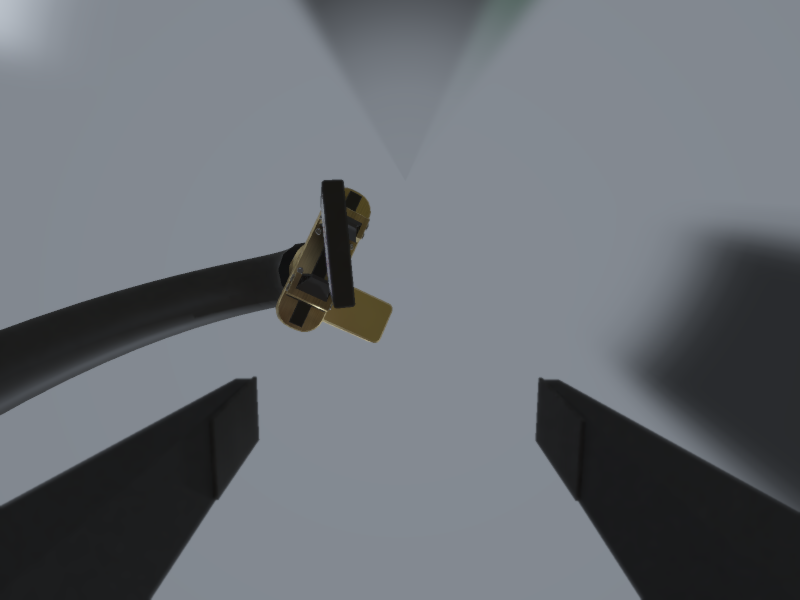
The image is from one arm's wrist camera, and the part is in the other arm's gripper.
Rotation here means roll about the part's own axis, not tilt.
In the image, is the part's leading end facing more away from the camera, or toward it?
Toward
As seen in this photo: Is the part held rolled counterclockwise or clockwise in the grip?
Counterclockwise
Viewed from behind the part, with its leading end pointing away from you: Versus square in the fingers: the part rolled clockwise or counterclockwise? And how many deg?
Clockwise, 30 degrees
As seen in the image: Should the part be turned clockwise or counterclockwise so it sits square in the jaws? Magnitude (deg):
Clockwise, 30 degrees
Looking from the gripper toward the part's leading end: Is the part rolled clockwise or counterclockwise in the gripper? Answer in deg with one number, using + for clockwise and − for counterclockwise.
+30
